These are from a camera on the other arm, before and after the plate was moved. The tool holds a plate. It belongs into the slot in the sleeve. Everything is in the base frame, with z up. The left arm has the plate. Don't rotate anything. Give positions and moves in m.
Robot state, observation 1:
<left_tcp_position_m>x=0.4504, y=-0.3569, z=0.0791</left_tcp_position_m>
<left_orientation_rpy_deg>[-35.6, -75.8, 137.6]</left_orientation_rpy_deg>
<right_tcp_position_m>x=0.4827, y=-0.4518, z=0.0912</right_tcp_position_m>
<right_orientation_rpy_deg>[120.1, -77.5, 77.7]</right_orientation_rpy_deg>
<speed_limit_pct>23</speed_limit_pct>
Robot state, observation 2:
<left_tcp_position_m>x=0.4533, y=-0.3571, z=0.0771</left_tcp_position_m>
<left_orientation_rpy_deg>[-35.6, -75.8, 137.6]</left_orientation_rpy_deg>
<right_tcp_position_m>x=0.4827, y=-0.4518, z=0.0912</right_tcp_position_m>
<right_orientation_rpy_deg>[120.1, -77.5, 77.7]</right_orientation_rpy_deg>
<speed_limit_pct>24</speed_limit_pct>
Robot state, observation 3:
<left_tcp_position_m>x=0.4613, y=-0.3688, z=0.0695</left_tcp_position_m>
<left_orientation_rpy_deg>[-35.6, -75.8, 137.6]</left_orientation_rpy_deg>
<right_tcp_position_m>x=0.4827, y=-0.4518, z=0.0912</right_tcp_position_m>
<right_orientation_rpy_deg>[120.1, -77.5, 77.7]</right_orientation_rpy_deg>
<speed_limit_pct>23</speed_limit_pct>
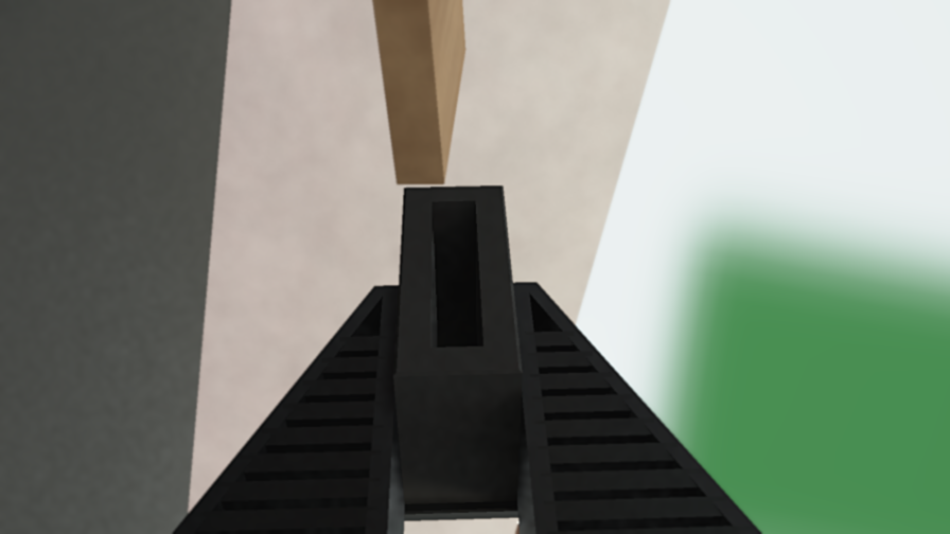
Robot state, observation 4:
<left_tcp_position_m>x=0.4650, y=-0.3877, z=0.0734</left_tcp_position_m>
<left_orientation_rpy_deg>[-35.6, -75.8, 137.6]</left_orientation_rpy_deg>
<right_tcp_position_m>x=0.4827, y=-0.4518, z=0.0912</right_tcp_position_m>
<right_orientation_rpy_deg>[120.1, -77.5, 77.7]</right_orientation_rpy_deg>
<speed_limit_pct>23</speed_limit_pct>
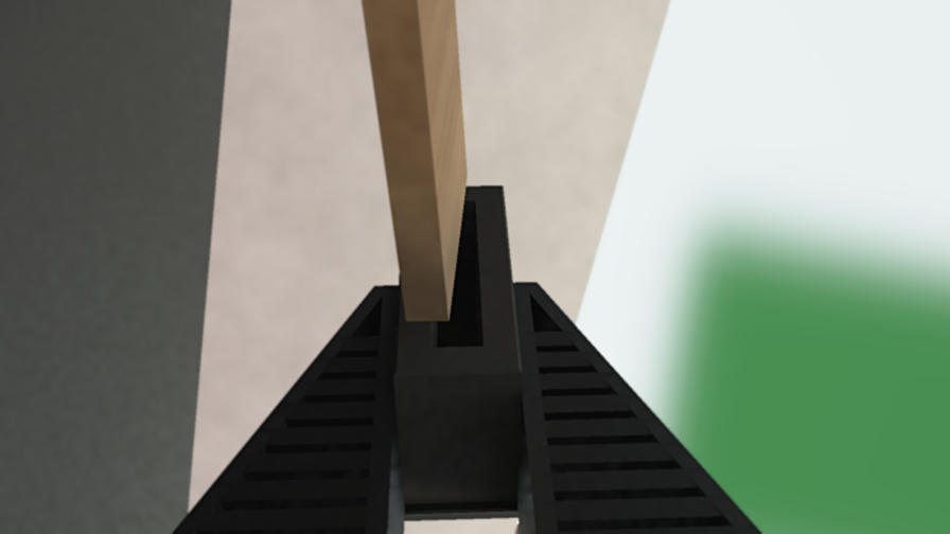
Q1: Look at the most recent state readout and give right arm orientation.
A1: [120.1, -77.5, 77.7]
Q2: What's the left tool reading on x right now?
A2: 0.4650
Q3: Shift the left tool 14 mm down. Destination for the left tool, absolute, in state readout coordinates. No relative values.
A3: x=0.4650, y=-0.3877, z=0.0594
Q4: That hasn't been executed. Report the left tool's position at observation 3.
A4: x=0.4613, y=-0.3688, z=0.0695
